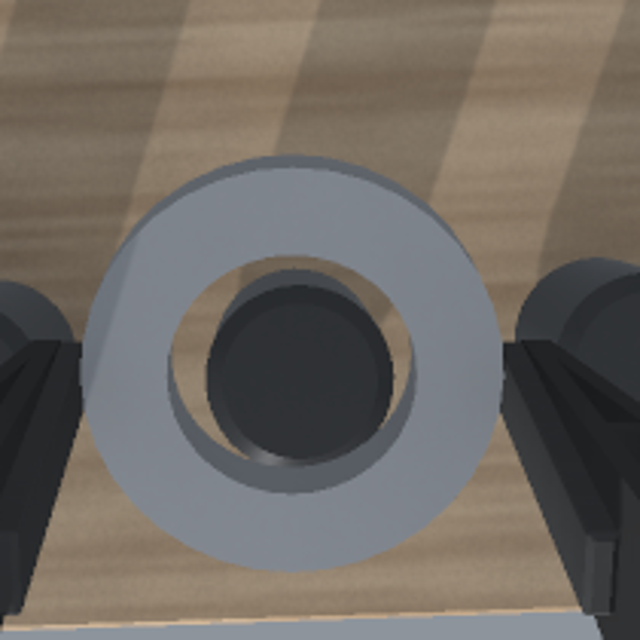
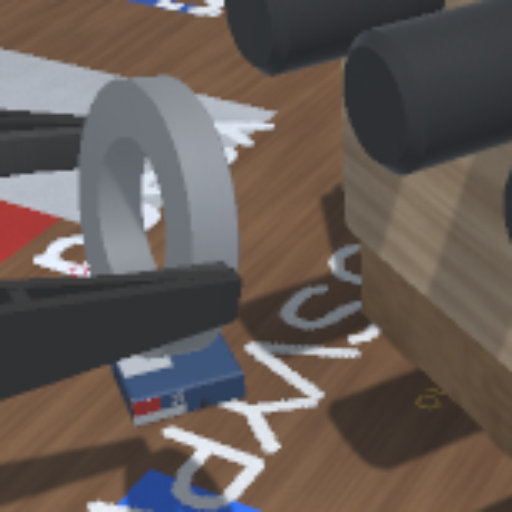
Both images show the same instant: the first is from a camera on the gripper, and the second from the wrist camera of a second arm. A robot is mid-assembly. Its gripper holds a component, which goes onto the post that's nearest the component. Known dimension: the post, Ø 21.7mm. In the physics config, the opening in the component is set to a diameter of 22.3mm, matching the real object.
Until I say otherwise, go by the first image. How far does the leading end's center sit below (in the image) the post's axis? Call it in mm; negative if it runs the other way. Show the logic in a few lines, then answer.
Leading end at [291, 354], post at [299, 381]
Gap along the axis ≈ 32.5 mm
Pushed straight on, it lands at [288, 321]
Its miss has a component of 60.5 px up in the image
Scale that way ≈ 8.79 px/mm
Offset = 60.5 / 8.79 = 6.9 mm
Answer: -6.9

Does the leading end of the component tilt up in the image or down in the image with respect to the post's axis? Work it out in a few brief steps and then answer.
Leading end at [291, 354]
10 mm back along its center line: [292, 389]
If it were straight, that would be at [292, 368]
The difference has a component of 21.7 px down in the image
At about 11.47 px/mm, that's 21.7 / 11.47 = 1.9 mm
Its tail end leans asin(1.9 / 10) = 11° that way, so its leading end points up in the image
Answer: up

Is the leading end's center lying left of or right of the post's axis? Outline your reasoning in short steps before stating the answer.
Leading end at [291, 354], post at [299, 381]
Gap along the axis ≈ 32.5 mm
Pushed straight on, it lands at [288, 321]
Its miss has a component of 11.9 px left
Scale that way ≈ 8.8 px/mm
Offset = 11.9 / 8.8 = 1.4 mm
Answer: left

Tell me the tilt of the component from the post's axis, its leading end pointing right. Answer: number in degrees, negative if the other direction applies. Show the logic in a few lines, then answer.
Leading end at [291, 354]
10 mm back along its center line: [292, 389]
If it were straight, that would be at [292, 368]
The difference has a component of 0.0 px left
At about 11.5 px/mm, that's 0.0 / 11.5 = 0.0 mm
Its tail end leans asin(0.0 / 10) = 0° that way
Answer: 0
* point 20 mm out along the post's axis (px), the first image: [303, 408]
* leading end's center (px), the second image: [175, 213]
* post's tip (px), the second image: [373, 106]
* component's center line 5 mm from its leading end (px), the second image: [141, 217]
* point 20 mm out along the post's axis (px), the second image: [250, 142]
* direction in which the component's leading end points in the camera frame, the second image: [0.86, -0.10, 0.51]
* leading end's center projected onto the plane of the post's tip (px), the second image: [378, 151]
